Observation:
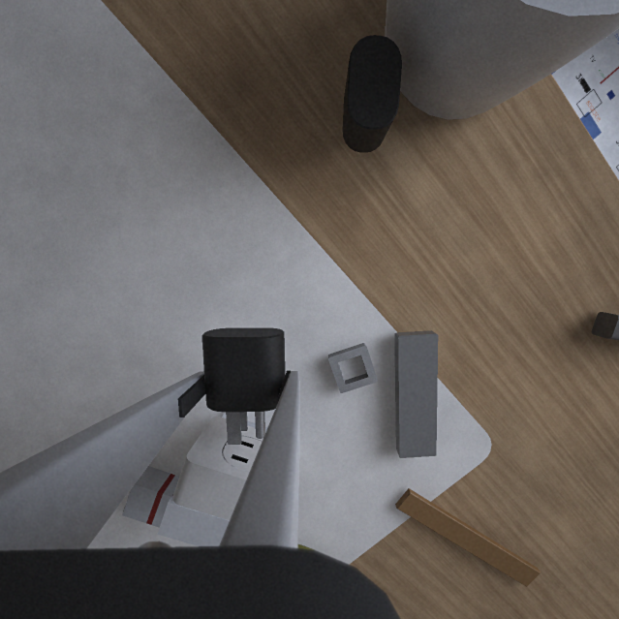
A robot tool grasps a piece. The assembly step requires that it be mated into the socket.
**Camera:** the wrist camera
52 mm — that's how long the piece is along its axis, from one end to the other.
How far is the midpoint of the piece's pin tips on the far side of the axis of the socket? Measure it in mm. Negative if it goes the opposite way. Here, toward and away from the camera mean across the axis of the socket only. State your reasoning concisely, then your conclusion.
Tip at [248, 436], socket at [252, 454]
Gap along the axis ≈ 9.6 mm
Pushed straight in, it lands at [242, 453]
Its miss has a component of 2.3 px toward the camera
Scale that way ≈ 1.27 px/mm
Offset = 2.3 / 1.27 = 1.8 mm
Answer: -1.8
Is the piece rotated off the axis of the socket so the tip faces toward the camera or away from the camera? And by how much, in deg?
toward, 2°
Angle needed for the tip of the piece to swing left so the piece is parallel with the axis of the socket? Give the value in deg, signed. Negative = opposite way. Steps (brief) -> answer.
Tip at [248, 436]
50 mm back along its center line: [244, 337]
If it were straight, that would be at [282, 344]
The difference has a component of 38.9 px left
At about 2.18 px/mm, that's 38.9 / 2.18 = 17.8 mm
Its rear end leans asin(17.8 / 50) = 21° that way, so its tip points right
Answer: 21
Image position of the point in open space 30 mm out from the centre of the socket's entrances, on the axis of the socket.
[272, 402]
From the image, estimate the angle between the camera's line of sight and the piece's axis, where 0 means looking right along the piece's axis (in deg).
62°
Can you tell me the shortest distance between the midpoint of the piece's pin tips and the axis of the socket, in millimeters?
5.2 mm
